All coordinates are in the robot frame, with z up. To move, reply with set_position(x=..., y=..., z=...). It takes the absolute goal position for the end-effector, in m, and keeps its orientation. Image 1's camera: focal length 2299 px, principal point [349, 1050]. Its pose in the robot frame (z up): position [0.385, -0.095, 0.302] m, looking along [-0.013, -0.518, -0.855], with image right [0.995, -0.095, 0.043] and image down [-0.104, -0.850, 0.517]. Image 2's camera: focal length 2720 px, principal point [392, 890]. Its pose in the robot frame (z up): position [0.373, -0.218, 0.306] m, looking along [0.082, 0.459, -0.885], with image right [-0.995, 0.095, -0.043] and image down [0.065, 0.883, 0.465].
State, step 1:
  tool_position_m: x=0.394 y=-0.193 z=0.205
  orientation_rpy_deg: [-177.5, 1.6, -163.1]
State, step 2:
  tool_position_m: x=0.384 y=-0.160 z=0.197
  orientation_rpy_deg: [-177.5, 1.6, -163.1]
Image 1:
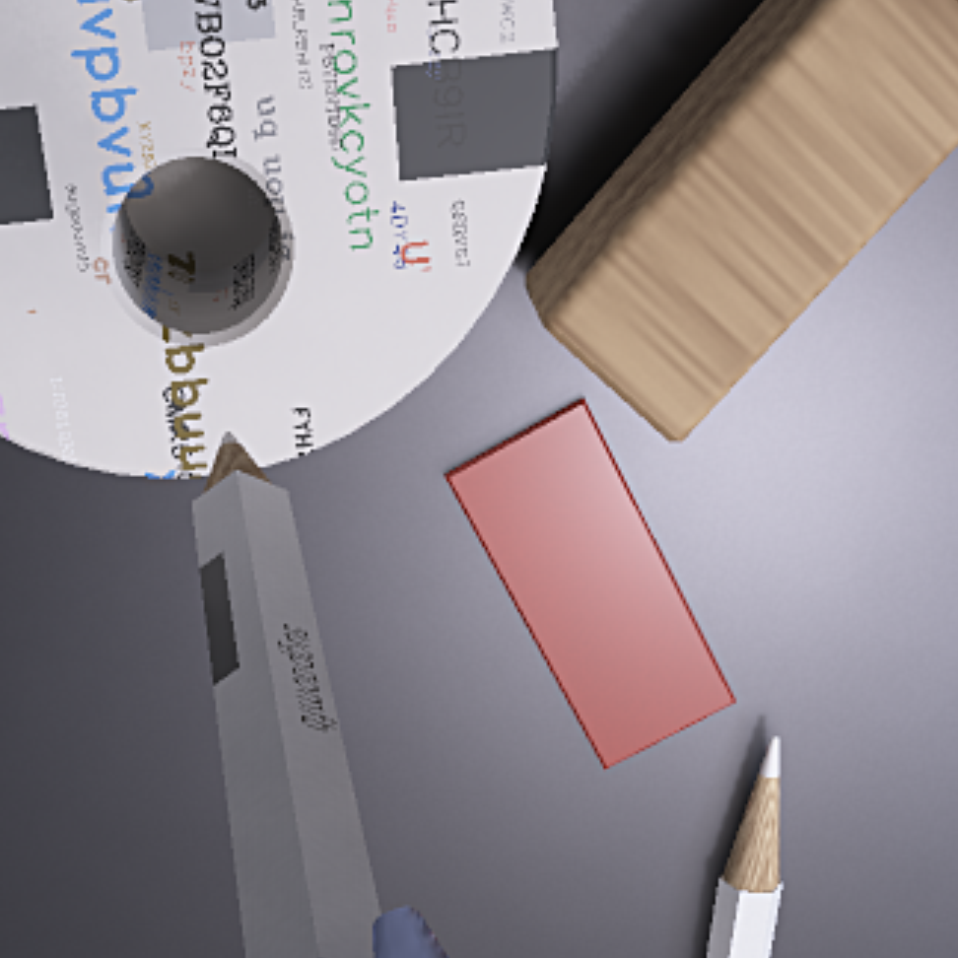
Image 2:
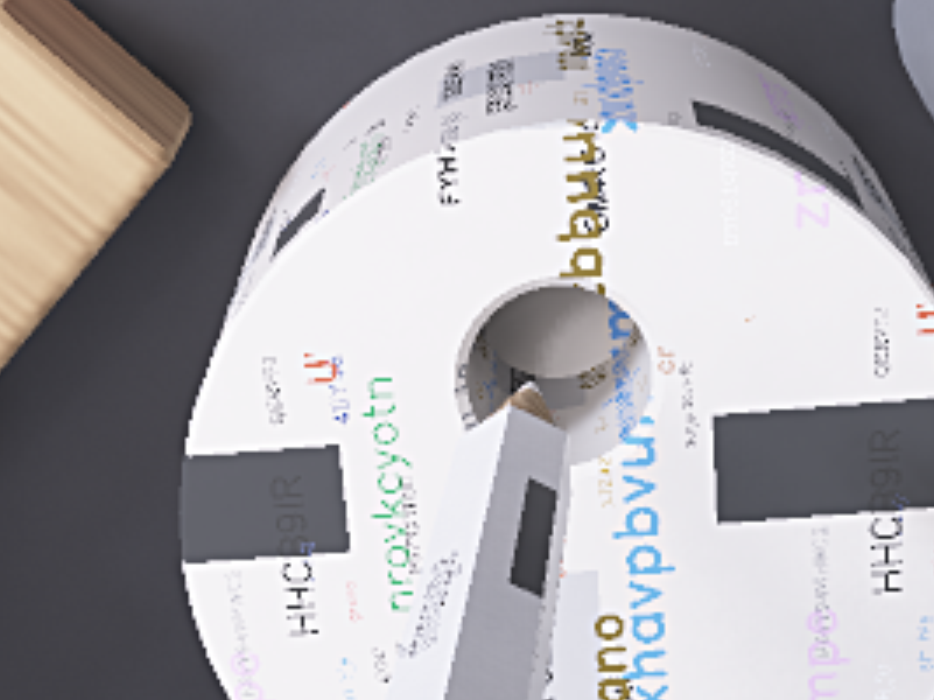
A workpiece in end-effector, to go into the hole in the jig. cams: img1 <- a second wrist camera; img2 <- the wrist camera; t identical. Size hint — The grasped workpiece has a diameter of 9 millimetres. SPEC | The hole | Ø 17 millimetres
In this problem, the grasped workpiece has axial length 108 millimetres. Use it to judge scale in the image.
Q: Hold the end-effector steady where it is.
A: set_position(x=0.384, y=-0.160, z=0.197)
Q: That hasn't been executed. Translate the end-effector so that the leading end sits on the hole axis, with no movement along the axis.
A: set_position(x=0.382, y=-0.150, z=0.197)
